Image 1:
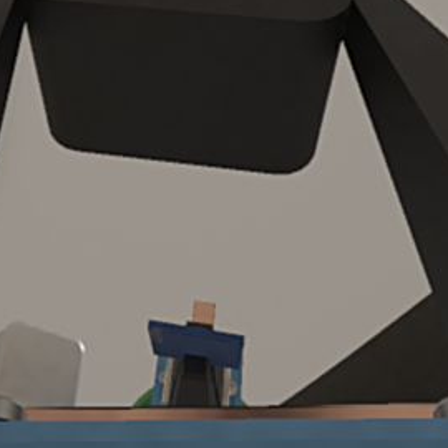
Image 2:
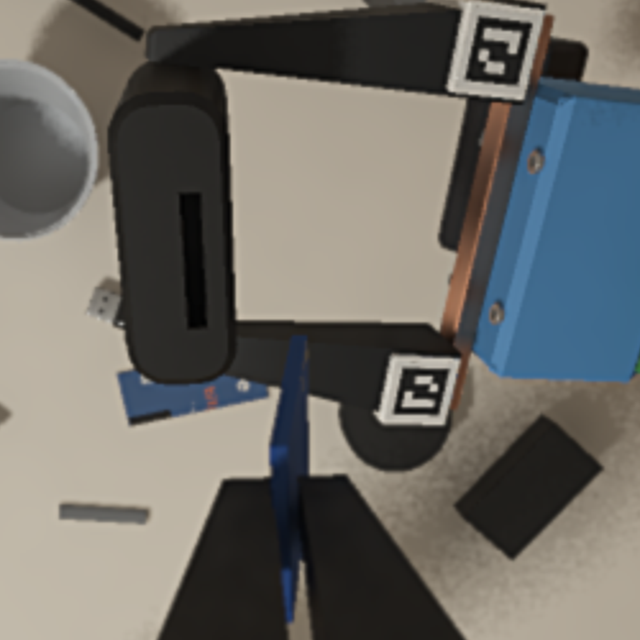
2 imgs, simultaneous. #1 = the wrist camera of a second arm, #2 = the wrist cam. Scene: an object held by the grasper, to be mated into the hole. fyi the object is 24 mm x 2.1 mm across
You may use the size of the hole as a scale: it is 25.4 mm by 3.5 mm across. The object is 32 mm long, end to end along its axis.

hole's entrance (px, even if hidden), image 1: [189, 138]
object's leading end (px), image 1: [195, 331]
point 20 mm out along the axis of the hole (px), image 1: [189, 189]
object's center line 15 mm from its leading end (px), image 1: [195, 345]
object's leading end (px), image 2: [301, 415]
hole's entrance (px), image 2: [194, 263]
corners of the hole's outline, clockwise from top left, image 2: [180, 194], [200, 193], [207, 327], [188, 328]
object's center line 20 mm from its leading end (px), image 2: [290, 486]
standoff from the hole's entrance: 58.2 mm
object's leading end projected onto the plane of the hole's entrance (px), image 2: [278, 279]
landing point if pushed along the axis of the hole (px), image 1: [200, 210]
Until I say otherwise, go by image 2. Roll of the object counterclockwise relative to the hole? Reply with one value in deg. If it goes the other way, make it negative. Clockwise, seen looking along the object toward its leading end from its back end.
1
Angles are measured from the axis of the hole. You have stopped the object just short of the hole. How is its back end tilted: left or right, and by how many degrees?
Left, 8°
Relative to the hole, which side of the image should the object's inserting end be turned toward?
Left
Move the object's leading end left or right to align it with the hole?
left
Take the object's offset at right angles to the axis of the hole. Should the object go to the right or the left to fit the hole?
It should go to the left.
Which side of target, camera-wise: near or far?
Far.
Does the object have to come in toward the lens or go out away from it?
in
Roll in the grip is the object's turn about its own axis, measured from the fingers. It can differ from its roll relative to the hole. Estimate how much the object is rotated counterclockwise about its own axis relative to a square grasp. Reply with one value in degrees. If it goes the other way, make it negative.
1
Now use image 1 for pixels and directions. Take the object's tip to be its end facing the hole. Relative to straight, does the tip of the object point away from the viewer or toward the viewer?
toward
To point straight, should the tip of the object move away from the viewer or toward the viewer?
away
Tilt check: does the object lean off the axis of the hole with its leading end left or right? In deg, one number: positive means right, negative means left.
-1
